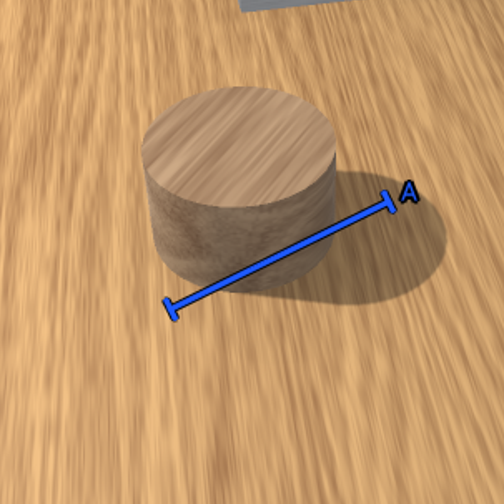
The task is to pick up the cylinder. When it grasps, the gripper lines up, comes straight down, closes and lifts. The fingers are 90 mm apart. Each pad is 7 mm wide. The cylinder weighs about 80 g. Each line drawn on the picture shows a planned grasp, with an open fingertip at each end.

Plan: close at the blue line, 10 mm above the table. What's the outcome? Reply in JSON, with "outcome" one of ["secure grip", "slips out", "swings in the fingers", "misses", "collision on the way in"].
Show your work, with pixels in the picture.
Open fingertips: (170, 309) and (388, 201)
Way in: clear.
The fingers overlap it by 29 mm from their tips.
They meet a corner or a slope.
That's too steep for friction to hold.
Answer: {"outcome": "slips out"}
